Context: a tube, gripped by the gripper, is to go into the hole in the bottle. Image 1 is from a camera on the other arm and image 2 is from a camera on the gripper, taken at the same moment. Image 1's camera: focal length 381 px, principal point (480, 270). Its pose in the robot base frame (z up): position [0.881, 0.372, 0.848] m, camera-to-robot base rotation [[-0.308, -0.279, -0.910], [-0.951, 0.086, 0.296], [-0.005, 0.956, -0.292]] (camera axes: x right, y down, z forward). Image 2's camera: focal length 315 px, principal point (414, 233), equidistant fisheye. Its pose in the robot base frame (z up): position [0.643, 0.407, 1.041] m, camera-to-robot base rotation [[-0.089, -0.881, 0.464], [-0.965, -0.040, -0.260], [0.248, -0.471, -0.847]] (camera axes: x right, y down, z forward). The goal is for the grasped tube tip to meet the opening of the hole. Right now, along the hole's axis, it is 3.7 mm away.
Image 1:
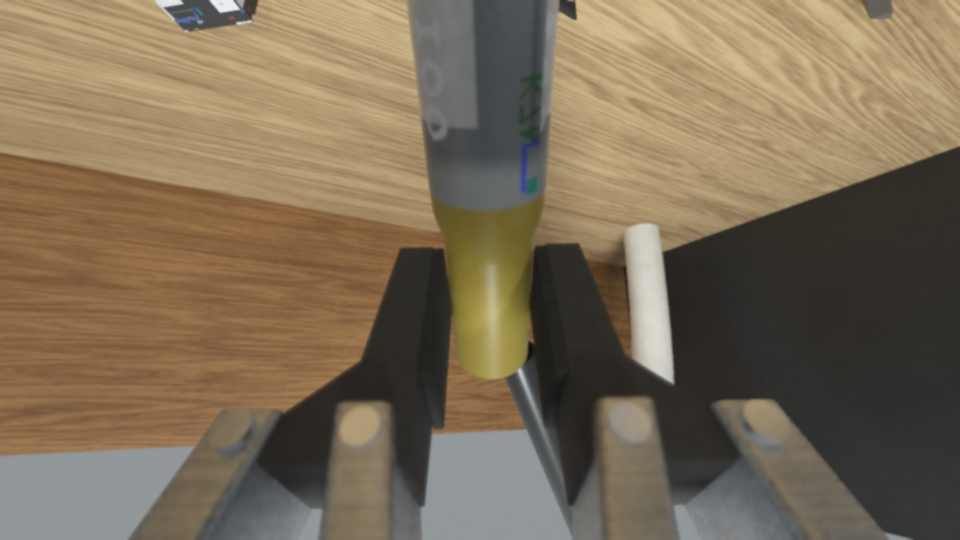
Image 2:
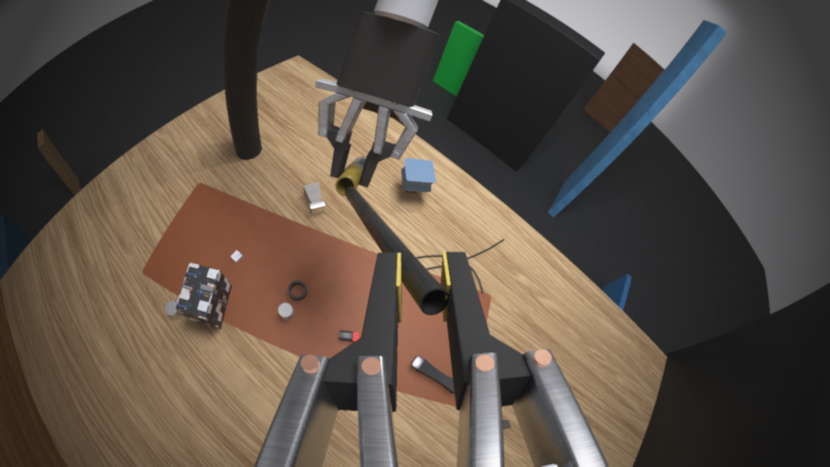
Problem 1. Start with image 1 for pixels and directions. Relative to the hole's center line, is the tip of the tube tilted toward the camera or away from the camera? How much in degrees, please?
Away, 8°

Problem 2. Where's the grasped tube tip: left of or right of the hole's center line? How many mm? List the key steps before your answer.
Tip at (515, 352), hole at (491, 351)
Gap along the axis ≈ 3.7 mm
Pushed straight in, it lands at (516, 342)
Its miss has a component of 24.4 px right
Scale that way ≈ 4.15 px/mm
Offset = 24.4 / 4.15 = 5.9 mm
So: Right, 5.9 mm

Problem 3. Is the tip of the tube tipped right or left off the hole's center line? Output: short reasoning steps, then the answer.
Tip at (515, 352)
30 mm back along its center line: (546, 431)
If it were straight, that would be at (514, 422)
The difference has a component of 31.7 px right
At about 3.48 px/mm, that's 31.7 / 3.48 = 9.1 mm
Its tail end leans asin(9.1 / 30) = 18° that way, so its tip points left
So: Left

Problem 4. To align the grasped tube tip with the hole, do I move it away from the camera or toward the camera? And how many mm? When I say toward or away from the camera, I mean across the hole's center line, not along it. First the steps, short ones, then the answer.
Image 1: tip at (515, 352), hole at (491, 351)
Image 2: tip at (350, 192), hole at (345, 186)
Let g be the gap along the axis, d the offset away from image 1's camera, and s the offset to the right in image 1
s ≈ 5.9 mm
In image 1 it looks 0.4 mm out along the axis: 0.67 g - 0.74 d + 0.03 s = 0.4
In image 2 it looks 1.4 mm out along the axis: 0.31 g + 0.87 d - 0.4 s = 1.4
Solving: g = 3.7 mm, d = 3.0 mm
So: Toward, 3.0 mm
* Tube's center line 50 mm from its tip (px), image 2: (363, 209)
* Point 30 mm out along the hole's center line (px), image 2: (337, 196)
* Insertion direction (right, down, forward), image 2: [-0.02, -0.38, 0.92]
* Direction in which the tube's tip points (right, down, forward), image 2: [-0.34, -0.33, 0.88]
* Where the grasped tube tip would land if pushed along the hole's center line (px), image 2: (351, 191)
